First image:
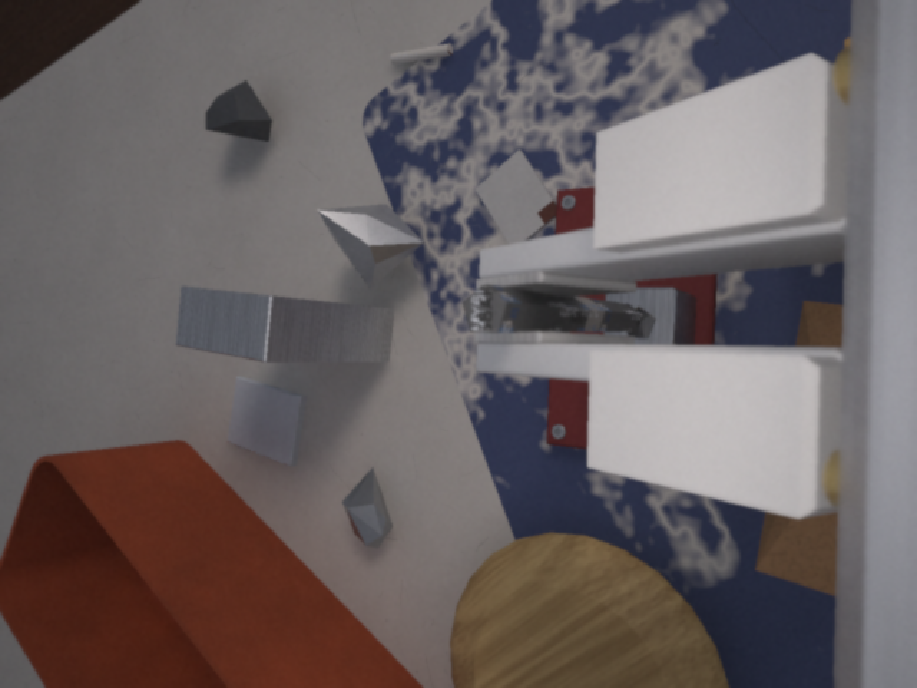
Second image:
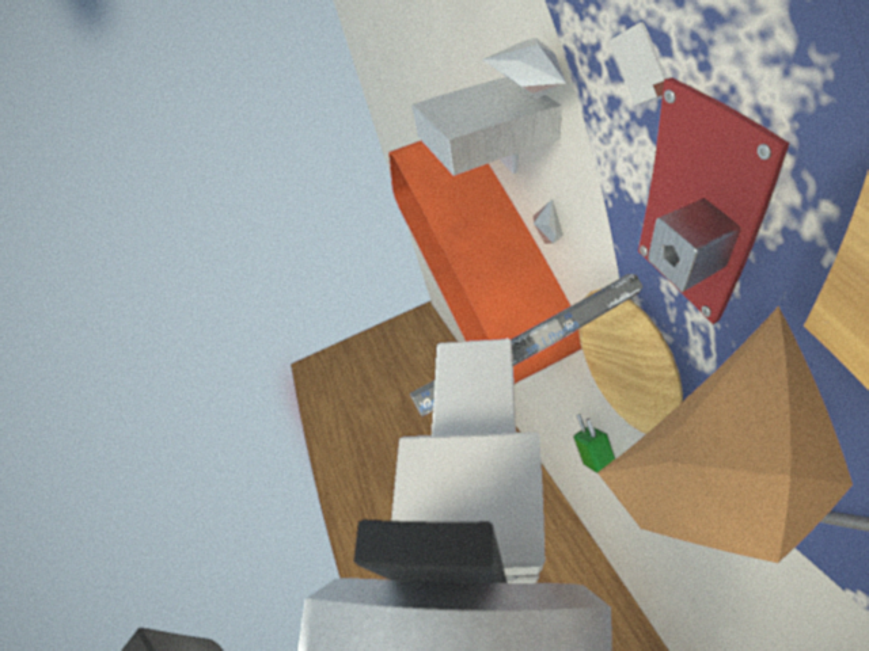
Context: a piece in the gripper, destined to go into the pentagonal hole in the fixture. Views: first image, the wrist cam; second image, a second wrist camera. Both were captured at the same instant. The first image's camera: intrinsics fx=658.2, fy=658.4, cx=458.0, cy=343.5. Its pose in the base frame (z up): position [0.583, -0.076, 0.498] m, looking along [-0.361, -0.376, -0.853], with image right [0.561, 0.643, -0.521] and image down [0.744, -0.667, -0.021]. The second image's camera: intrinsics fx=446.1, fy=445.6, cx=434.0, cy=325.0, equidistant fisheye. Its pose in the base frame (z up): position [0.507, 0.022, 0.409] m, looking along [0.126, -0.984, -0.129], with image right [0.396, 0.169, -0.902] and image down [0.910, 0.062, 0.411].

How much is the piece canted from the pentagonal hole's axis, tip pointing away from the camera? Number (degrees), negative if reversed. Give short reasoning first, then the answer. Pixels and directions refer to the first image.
Tip at (628, 319)
50 mm back along its center line: (564, 315)
If it were straight, that would be at (556, 306)
The difference has a component of 8.7 px towards the camera
At about 4.47 px/mm, that's 8.7 / 4.47 = 1.9 mm
Its tail end leans asin(1.9 / 50) = 2° that way, so its tip points away from the camera
Answer: 2
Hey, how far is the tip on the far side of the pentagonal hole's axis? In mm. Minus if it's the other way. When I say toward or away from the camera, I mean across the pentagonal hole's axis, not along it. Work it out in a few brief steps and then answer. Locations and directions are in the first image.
The first image: tip at (628, 319), pentagonal hole at (638, 324)
The second image: tip at (635, 282), pentagonal hole at (670, 255)
Let g be the gap along the axis, d the offset away from the first image's camera, and s the offset downward in the first image
s ≈ -0.9 mm
In the first image it looks 2.7 mm out along the axis: 0.28 g + 0.96 d + 0.01 s = 2.7
In the second image it looks 15.5 mm out along the axis: 0.78 g + 0.26 d + 0.57 s = 15.5
Solving: g = 21.7 mm, d = -3.5 mm
Answer: -3.5
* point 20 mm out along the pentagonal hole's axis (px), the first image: (617, 320)
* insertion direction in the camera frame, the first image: [0.52, 0.02, 0.85]
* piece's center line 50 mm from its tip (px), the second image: (518, 349)
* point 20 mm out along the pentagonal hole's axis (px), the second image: (632, 275)
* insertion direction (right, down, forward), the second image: [0.90, -0.41, 0.13]
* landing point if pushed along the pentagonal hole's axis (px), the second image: (676, 261)
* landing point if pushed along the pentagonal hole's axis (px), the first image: (650, 323)
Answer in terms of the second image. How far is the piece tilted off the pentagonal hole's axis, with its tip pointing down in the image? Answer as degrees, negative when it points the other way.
-3
